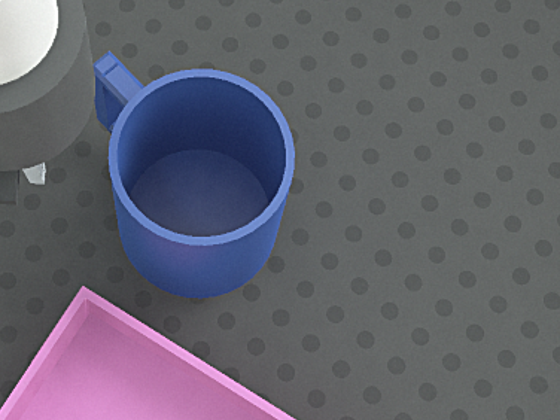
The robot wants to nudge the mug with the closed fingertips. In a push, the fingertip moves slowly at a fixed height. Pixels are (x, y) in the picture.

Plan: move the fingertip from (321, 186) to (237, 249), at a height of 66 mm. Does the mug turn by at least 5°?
Yes

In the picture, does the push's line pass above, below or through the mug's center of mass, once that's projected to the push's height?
Below it

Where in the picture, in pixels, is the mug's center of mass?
(190, 184)

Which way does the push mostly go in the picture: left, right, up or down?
left
